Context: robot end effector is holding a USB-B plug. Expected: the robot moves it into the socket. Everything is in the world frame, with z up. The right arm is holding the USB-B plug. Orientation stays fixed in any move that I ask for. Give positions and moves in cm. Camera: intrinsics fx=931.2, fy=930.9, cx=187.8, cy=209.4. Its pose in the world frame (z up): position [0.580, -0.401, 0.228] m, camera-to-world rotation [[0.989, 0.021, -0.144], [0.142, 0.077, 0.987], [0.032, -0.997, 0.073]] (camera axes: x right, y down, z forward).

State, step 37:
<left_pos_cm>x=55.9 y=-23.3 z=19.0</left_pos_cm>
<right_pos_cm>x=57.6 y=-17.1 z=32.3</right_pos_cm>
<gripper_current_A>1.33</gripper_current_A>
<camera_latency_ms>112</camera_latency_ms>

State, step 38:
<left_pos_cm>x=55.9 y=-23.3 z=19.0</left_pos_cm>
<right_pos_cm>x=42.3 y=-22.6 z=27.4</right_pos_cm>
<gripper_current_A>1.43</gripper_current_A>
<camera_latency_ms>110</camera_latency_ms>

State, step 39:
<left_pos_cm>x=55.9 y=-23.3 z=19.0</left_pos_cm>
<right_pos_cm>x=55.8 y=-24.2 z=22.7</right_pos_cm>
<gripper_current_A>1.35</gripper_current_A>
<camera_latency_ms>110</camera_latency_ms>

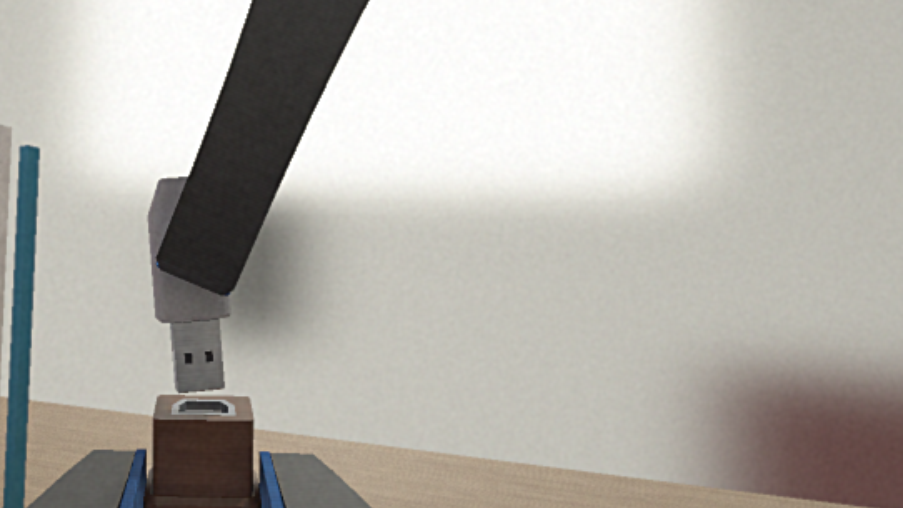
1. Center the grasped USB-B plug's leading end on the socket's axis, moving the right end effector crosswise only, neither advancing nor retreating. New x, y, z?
x=55.8 y=-23.8 z=22.8
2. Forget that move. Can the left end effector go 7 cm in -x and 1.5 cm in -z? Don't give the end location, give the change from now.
x=-7.0 y=0.0 z=-1.5
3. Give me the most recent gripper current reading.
1.35 A
